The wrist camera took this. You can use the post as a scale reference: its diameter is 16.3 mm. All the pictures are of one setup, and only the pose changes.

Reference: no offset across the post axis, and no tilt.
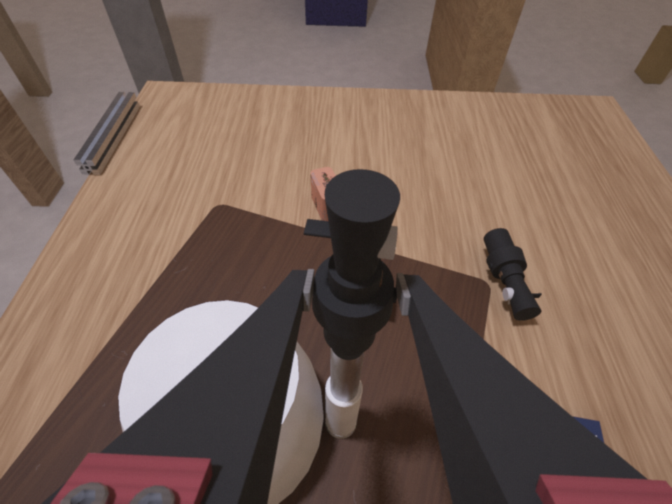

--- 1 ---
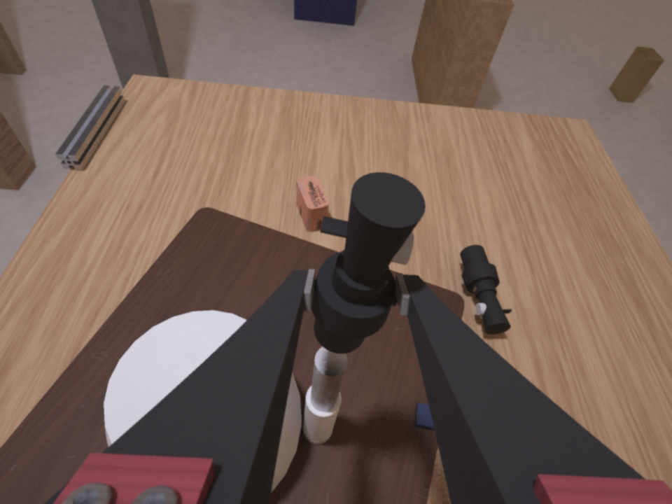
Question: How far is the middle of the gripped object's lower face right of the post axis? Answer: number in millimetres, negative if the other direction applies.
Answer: 0.9
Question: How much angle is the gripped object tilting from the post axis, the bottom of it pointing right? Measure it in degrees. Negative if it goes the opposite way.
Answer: -4.2
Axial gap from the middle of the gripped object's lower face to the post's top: 28.0 mm

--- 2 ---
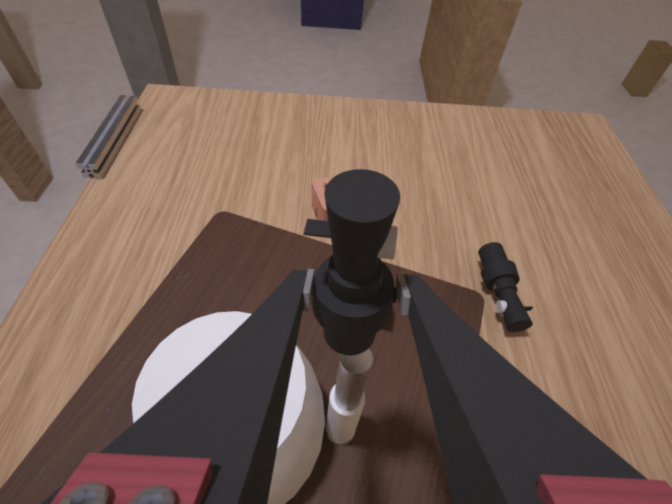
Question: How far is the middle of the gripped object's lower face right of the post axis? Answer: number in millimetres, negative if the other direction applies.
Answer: -5.5
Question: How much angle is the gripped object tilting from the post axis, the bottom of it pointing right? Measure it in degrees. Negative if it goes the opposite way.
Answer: 2.0
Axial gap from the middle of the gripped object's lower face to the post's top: 26.0 mm

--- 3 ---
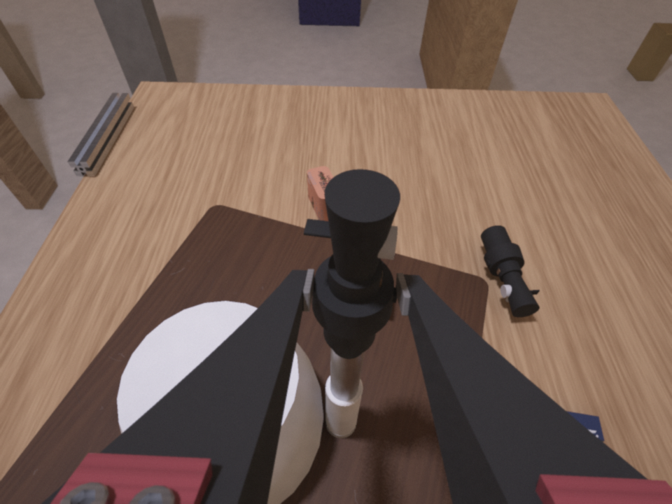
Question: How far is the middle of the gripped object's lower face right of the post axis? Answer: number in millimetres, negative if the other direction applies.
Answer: 0.0
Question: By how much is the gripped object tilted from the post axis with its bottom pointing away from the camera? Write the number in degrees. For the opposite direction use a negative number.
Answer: 0.0
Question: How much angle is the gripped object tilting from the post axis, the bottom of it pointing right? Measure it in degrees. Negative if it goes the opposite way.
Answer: 0.0
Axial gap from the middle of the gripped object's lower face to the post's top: 11.2 mm

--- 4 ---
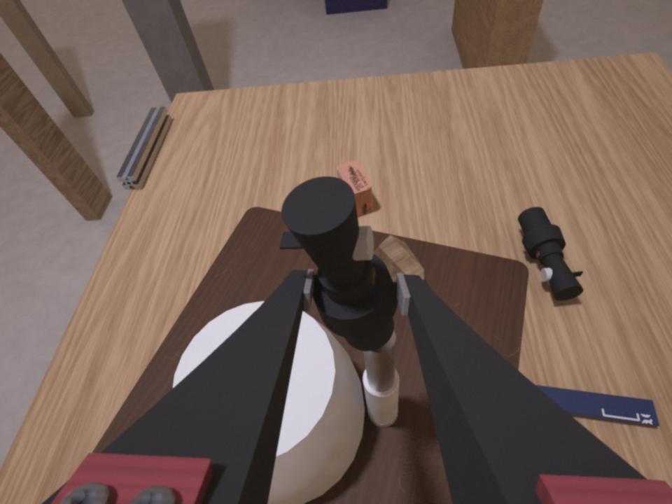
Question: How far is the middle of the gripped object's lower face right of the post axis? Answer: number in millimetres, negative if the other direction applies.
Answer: -4.4
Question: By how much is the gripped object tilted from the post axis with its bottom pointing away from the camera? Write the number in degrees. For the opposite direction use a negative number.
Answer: 1.4
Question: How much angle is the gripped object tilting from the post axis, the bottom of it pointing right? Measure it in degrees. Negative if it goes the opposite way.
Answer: 7.4
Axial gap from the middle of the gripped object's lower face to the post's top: 17.0 mm
